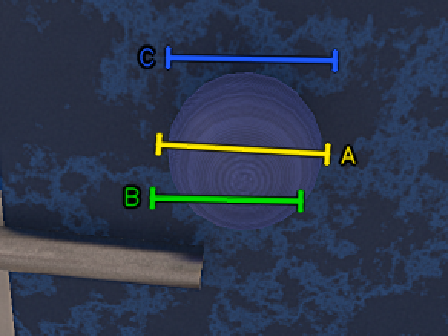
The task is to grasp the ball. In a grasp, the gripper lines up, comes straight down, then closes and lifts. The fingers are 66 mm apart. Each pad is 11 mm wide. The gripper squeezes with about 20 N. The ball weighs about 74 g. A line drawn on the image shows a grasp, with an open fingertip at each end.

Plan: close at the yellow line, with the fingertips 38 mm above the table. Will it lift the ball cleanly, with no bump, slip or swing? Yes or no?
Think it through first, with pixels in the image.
Open fingertips: (158, 144) and (327, 154)
Way in: clear.
The fingers overlap it by 24 mm from their tips.
Width at the pads: 59 mm
Once gripped, the pads press on it about 10° from head-on.
Weight: about 74 g
Center of mass: (244, 153), 4 mm horizontally from the middle of where it's gripped
The pads can hold that.
Answer: Yes
